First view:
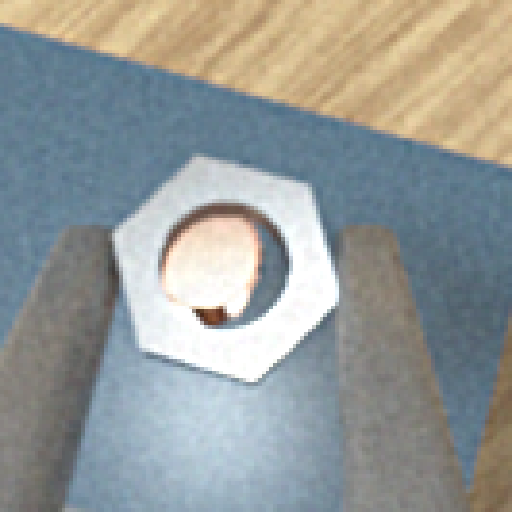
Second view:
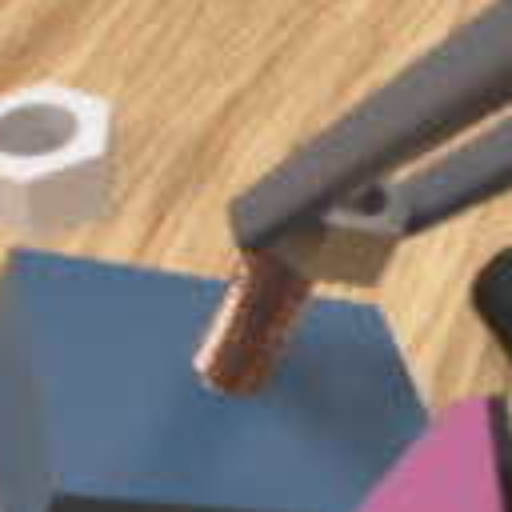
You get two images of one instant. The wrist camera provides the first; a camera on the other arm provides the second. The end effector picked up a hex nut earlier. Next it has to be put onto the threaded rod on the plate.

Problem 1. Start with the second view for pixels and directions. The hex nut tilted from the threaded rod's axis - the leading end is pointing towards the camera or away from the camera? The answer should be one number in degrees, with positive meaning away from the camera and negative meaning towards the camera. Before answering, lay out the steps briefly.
If it were straight, the hex nut would be seen about 60° from end-on
It's seen about 58° from end-on
Its rear end leans 60 - 58 = 2° towards the camera, so its leading end points away from the camera
Final answer: 2
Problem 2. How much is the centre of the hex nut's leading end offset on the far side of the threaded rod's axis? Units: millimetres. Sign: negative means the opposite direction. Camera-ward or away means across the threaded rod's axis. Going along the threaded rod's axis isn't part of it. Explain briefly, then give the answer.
Leading end at (321, 242), threaded rod at (295, 237)
Gap along the axis ≈ 1.4 mm
Pushed straight on, it lands at (317, 249)
Its miss has a component of 0.6 px towards the camera
Scale that way ≈ 3.48 px/mm
Offset = 0.6 / 3.48 = 0.2 mm
Final answer: -0.2
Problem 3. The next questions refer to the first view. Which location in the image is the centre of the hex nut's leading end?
(226, 278)
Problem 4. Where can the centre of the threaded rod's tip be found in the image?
(203, 253)
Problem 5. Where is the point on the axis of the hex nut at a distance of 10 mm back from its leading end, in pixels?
(225, 266)
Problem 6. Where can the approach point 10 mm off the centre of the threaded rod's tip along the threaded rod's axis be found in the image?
(205, 239)
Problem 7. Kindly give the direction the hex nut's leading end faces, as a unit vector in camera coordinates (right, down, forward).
[-0.03, 0.23, 0.97]
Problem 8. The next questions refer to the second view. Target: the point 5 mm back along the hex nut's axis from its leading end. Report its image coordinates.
(334, 215)
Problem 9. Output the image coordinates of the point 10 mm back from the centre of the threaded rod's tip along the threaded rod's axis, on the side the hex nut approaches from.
(323, 184)
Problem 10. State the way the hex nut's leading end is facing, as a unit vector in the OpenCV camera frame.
[-0.40, 0.72, 0.56]
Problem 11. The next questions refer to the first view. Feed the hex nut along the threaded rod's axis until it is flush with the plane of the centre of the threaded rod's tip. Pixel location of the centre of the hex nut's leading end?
(226, 280)
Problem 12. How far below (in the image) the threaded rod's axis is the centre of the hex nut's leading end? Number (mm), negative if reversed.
2.8
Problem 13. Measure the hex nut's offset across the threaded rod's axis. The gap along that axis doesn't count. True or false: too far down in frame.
True
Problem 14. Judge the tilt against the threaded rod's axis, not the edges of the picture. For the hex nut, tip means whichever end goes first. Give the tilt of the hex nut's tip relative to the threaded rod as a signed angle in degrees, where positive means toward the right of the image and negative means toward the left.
+3°
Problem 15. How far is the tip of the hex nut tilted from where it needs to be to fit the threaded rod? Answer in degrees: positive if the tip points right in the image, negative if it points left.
+3°
